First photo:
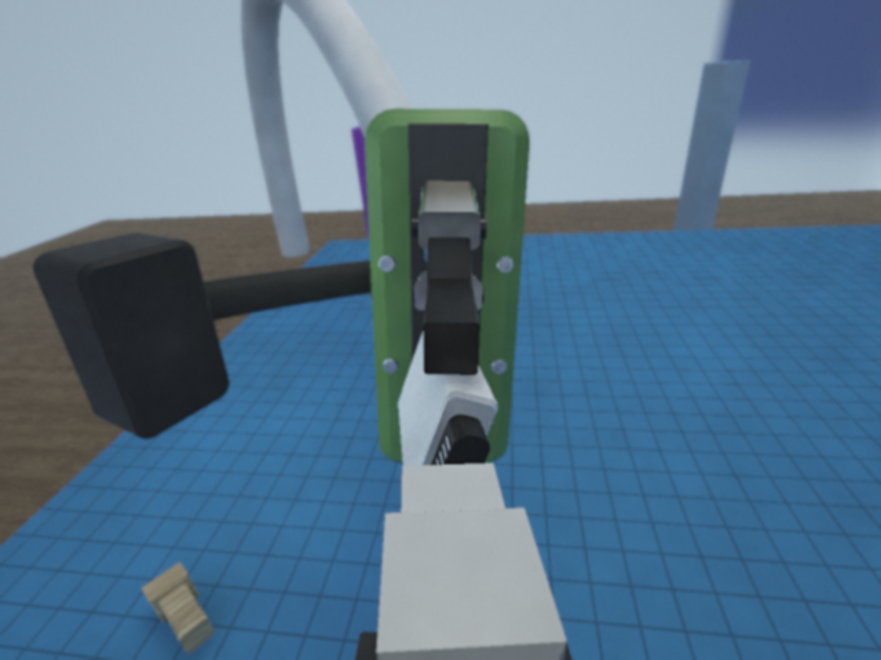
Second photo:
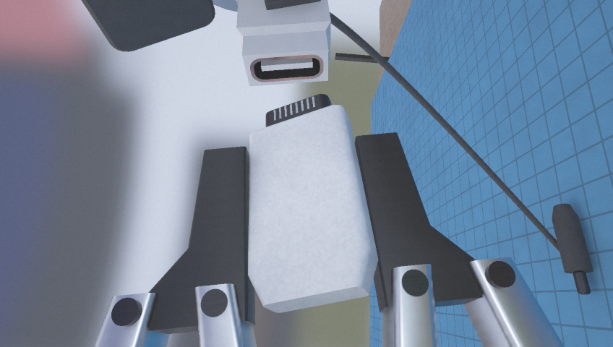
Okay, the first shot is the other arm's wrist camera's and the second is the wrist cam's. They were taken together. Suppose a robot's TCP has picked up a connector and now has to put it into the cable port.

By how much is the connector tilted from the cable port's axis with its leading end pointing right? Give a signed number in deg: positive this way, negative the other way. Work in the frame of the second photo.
-1
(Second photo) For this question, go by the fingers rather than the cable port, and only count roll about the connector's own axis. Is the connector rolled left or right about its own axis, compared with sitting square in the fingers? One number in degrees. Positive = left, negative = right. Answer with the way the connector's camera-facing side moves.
19
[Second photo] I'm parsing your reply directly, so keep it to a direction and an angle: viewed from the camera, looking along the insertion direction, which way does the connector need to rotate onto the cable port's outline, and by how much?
clockwise 19°
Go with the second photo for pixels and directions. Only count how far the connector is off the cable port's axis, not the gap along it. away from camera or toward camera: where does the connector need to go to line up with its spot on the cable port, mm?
toward camera, 2.5 mm
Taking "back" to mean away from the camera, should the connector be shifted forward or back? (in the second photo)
forward
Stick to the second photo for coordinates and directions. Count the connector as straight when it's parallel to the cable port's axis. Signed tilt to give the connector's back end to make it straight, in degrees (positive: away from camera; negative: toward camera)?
+4°
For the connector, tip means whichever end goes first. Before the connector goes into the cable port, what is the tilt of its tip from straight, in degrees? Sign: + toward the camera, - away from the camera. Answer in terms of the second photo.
-4°
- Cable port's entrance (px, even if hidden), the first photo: [446, 534]
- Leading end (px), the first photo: [457, 482]
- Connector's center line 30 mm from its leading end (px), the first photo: [435, 391]
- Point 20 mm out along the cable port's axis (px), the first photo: [437, 441]
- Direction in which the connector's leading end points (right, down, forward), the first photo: [0.12, 0.36, -0.93]
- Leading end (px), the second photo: [298, 109]
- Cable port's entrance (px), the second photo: [287, 68]
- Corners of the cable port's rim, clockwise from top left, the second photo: [252, 61], [319, 56], [320, 75], [256, 80]
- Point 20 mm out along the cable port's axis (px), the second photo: [290, 128]
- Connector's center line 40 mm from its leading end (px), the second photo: [312, 263]
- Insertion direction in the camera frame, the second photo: [-0.07, -0.85, 0.53]
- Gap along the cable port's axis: 12.2 mm
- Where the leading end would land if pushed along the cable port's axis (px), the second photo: [295, 75]
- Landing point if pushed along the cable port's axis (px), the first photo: [466, 546]
